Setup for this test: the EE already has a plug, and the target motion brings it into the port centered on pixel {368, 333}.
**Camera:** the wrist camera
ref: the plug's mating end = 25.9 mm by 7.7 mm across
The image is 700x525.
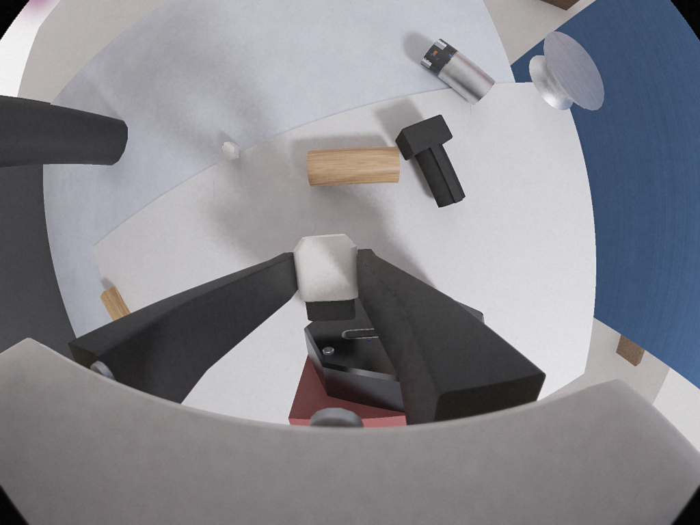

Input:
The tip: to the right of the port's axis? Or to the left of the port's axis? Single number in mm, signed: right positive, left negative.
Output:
-18.9
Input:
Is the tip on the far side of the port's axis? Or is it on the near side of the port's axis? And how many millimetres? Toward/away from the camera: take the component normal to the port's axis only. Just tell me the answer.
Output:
far side, 9.0 mm
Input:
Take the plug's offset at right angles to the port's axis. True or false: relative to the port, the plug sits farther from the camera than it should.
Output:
True
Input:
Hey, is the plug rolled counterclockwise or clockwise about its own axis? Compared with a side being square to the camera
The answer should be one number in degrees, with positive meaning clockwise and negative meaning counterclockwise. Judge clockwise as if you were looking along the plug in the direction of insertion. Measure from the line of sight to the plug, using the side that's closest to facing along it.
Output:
9
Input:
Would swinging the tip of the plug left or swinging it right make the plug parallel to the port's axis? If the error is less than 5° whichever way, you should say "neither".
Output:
neither
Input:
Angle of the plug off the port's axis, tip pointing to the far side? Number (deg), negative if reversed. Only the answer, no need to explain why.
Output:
0
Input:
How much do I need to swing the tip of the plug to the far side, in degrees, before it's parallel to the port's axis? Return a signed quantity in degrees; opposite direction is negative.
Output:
0
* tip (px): (331, 317)
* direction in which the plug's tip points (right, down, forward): [0.08, 0.97, 0.22]
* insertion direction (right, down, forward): [0.08, 0.97, 0.22]
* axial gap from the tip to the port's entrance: 6.5 mm
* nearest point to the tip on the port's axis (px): (368, 322)
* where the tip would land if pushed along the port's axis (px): (332, 328)
